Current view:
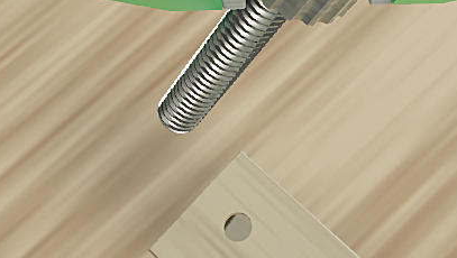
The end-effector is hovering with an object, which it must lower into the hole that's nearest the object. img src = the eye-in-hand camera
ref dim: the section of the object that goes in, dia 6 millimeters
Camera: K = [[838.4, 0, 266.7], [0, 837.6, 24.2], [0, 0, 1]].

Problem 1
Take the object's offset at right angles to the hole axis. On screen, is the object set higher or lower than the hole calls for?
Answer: higher
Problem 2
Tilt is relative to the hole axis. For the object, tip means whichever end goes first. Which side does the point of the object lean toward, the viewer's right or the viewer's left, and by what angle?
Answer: The viewer's left, 29°
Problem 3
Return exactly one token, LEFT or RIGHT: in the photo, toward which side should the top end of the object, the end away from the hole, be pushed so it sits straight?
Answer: LEFT
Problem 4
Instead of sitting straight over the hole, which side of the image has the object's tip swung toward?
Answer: Left
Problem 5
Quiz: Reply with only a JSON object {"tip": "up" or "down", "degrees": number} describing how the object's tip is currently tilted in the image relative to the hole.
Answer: {"tip": "down", "degrees": 13}
